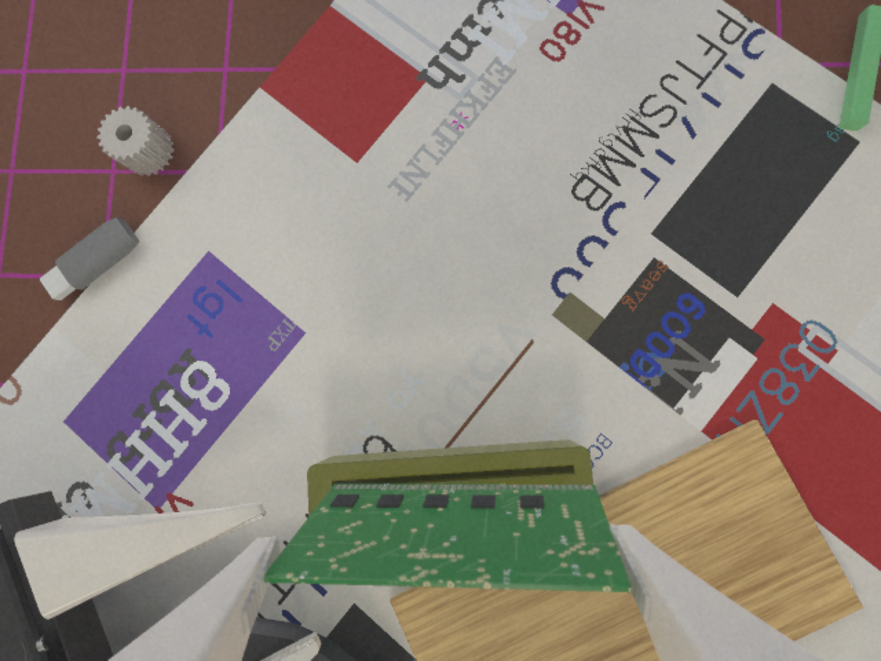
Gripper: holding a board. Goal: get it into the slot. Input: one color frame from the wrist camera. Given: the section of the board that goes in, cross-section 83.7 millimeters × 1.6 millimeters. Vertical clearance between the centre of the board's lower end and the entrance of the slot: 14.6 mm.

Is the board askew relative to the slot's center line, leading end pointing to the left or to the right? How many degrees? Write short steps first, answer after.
Leading end at (460, 486)
50 mm back along its center line: (439, 577)
If it were straight, that would be at (453, 524)
The difference has a component of 14.5 px to the left
At about 4.36 px/mm, that's 14.5 / 4.36 = 3.3 mm
Its tail end leans asin(3.3 / 50) = 4° that way, so its leading end points to the right
So: Right, 4°

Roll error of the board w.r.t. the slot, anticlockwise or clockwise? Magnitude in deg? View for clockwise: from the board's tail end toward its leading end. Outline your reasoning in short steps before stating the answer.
Across its leading end, its midline runs from (340, 486) to (588, 486)
Matched to the slot, that would run from (340, 491) to (588, 481)
So it's rolled about 2° clockwise
So: Clockwise, 2°

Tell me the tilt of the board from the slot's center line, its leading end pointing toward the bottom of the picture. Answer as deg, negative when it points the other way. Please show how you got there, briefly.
Leading end at (460, 486)
50 mm back along its center line: (439, 577)
If it were straight, that would be at (453, 524)
The difference has a component of 56.2 px toward the bottom of the picture
At about 4.54 px/mm, that's 56.2 / 4.54 = 12.4 mm
Its tail end leans asin(12.4 / 50) = 14° that way, so its leading end points toward the top of the picture
So: -14

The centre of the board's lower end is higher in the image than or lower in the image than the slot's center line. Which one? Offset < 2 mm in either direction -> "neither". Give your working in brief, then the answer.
Leading end at (460, 486), slot at (451, 477)
Gap along the axis ≈ 14.6 mm
Pushed straight in, it lands at (461, 479)
Its miss has a component of 1.6 px toward the bottom of the picture
Scale that way ≈ 2.95 px/mm
Offset = 1.6 / 2.95 = 0.5 mm
So: neither

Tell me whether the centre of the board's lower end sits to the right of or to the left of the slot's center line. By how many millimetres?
Right, 3.5 mm

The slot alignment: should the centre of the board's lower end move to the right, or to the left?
Left

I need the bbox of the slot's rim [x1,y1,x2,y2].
[334, 465, 572, 489]

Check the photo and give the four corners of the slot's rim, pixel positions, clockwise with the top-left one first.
(334, 481), (571, 465), (572, 473), (334, 489)

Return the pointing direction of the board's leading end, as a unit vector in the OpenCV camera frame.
[0.13, -0.14, 0.98]

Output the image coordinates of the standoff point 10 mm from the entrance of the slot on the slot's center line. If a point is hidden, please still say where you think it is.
(450, 482)
